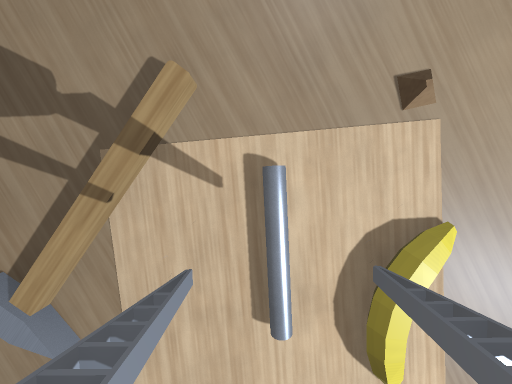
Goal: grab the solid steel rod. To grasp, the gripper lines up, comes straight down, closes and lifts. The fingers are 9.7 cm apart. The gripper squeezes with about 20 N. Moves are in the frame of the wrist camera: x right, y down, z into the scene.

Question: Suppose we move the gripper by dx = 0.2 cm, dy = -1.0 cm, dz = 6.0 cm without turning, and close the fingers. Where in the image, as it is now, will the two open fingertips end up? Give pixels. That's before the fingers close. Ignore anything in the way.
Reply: (216, 236) and (336, 233)

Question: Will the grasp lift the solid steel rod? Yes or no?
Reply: No

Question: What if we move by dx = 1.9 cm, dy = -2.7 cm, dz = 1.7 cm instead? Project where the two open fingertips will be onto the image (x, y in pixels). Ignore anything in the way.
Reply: (231, 222) and (390, 218)

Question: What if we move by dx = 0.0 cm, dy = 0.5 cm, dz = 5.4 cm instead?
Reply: (212, 256) and (336, 254)
